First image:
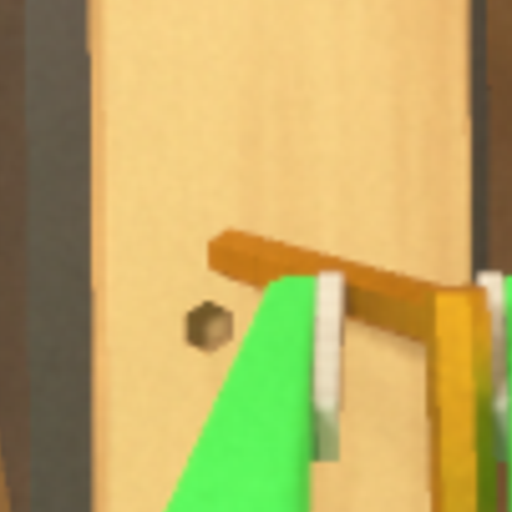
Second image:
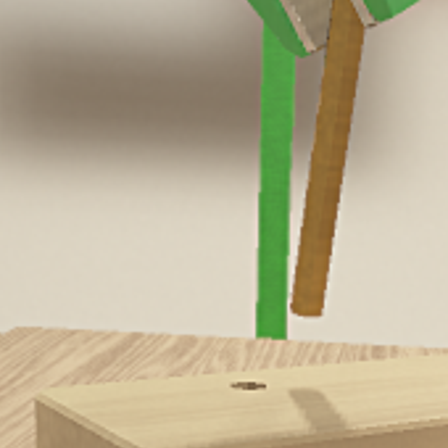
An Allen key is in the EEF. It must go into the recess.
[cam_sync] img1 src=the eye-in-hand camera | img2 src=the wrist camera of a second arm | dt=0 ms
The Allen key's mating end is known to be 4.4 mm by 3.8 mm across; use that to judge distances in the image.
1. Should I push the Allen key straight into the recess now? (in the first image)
No. Tilt the Allen key's tail end 11° left, pivoting on its tip. Move the Allen key 0.7 mm left and 7.3 mm toward the bottom of the picture. Then push it straight in.
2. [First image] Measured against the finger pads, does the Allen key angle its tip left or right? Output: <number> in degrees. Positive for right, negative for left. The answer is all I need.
-22
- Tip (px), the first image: (228, 253)
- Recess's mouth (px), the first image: (208, 327)
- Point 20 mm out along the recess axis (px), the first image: (238, 361)
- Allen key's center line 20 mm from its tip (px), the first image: (311, 278)
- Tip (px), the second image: (305, 313)
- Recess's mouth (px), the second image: (248, 385)
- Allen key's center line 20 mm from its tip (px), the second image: (329, 146)
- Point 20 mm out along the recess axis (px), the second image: (252, 215)
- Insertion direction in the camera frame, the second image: [-0.05, 0.97, 0.23]
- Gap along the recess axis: 8.5 mm
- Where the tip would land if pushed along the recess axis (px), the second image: (303, 382)
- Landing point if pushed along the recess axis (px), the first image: (216, 243)
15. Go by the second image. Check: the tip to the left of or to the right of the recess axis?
Right
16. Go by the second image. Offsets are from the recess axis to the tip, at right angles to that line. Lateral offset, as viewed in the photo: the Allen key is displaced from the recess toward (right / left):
Right
